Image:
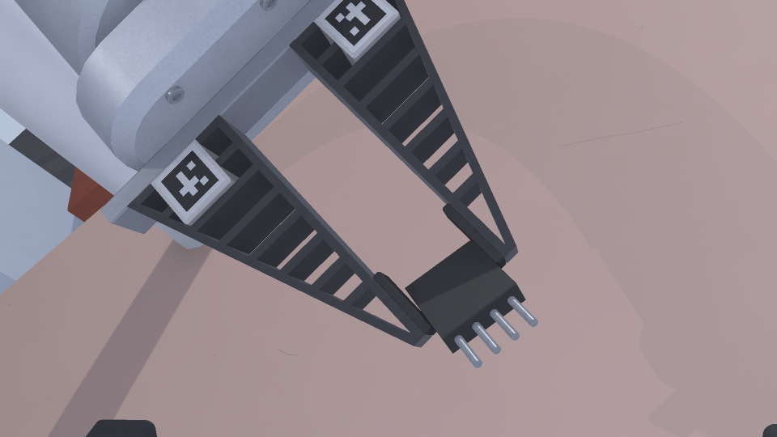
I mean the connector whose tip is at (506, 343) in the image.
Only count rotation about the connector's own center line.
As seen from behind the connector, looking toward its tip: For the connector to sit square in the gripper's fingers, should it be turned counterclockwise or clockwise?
Clockwise
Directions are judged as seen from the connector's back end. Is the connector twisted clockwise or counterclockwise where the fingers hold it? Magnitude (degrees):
9° counterclockwise
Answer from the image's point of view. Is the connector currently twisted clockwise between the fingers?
Yes
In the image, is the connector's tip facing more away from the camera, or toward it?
Toward
